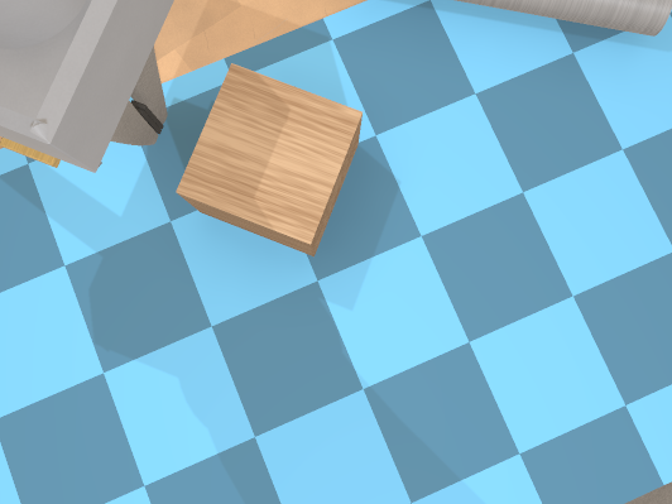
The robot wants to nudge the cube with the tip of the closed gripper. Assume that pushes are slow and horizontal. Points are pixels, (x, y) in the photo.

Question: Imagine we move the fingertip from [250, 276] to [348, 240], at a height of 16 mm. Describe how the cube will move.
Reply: It slides, and turns counterclockwise by about 30° (seen from above).

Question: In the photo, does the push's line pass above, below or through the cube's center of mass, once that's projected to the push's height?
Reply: Below it

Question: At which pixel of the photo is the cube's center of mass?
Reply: [275, 166]
